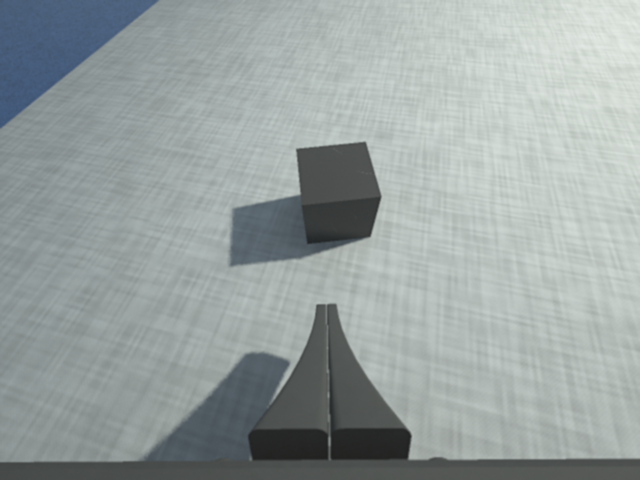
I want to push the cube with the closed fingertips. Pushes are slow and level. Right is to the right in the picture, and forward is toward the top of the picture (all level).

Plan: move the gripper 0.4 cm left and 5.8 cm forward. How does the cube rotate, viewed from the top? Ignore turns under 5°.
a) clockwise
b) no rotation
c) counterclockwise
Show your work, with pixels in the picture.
The push goes from (326, 318) to (318, 203).
In the picture, it goes mostly up.
The center of mass is at (335, 195). Projected to the push's height, it's at (335, 187).
The push's line passes left of the center of mass.
Pushing up, left of the center of mass, turns it clockwise.
Answer: a

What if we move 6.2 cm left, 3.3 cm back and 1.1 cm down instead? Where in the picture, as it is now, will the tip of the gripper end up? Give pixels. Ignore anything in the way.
(165, 415)

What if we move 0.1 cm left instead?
(325, 318)
